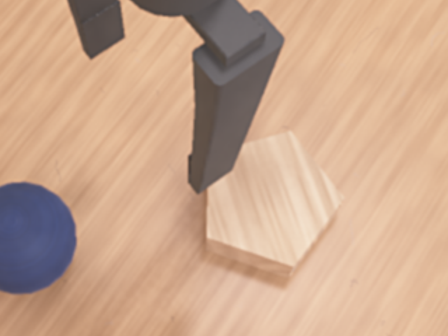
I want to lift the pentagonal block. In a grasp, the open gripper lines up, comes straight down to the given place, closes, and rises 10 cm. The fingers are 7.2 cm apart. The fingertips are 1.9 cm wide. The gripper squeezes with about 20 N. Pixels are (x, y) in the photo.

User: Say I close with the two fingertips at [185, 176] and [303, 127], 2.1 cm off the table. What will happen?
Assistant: It's held firmly, and lifts cleanly.
